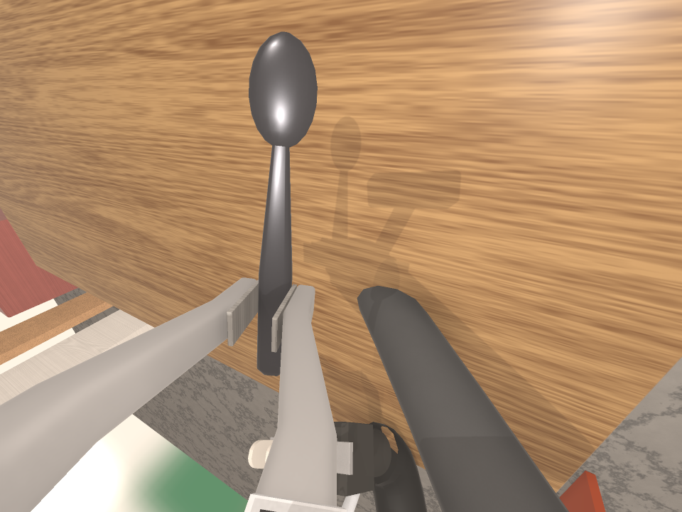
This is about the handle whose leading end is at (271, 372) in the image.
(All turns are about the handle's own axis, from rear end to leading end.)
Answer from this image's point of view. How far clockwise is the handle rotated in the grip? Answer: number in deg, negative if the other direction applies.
-4.9
